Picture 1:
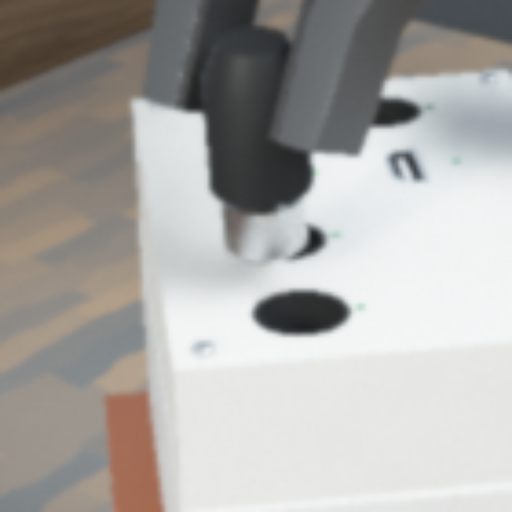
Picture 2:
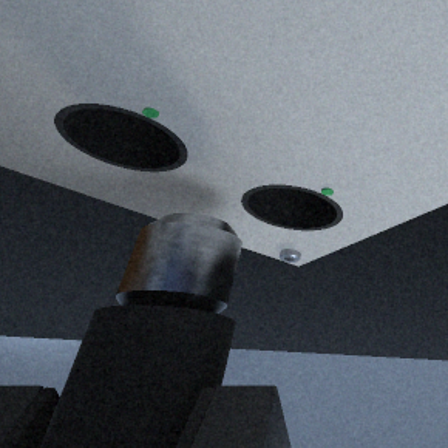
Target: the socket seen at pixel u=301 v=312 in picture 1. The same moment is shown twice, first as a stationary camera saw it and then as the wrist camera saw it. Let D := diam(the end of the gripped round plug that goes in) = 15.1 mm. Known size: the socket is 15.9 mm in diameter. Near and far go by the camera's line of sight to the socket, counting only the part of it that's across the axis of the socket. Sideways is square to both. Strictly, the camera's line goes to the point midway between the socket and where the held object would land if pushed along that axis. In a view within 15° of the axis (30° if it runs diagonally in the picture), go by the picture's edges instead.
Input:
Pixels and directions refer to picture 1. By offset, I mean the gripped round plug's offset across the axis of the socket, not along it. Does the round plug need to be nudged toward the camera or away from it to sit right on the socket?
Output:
Toward it
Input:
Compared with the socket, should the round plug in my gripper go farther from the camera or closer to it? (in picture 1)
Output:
It should go closer to the camera.
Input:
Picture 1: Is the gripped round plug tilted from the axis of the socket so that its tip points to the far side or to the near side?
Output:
Far side
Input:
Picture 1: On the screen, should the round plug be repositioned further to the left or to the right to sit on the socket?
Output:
It should be repositioned further to the right.
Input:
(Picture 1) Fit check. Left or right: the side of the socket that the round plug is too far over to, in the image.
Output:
Left
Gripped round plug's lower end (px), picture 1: [265, 249]
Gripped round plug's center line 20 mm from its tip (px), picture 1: [259, 153]
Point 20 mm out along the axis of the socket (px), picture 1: [298, 211]
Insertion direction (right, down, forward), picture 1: [0.05, 0.88, 0.46]
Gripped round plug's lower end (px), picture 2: [197, 224]
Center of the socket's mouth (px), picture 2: [293, 209]
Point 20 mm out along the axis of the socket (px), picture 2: [261, 329]
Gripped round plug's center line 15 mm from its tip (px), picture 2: [165, 326]
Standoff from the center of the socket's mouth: 6.4 mm
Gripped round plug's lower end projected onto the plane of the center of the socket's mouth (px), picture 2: [210, 189]
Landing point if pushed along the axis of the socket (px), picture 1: [267, 280]
